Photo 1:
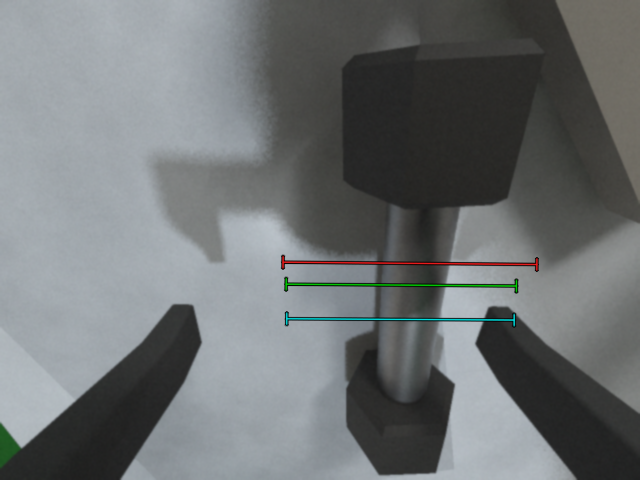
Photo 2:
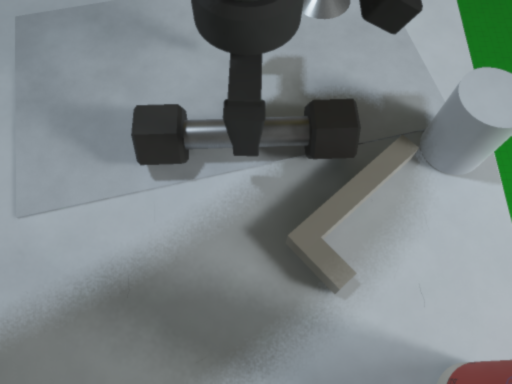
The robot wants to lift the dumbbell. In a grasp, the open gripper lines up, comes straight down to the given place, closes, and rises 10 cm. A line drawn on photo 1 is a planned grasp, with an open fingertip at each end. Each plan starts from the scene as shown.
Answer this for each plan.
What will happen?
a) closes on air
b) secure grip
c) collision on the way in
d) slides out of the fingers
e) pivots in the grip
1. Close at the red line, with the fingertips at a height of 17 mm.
b
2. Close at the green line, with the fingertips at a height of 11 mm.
b
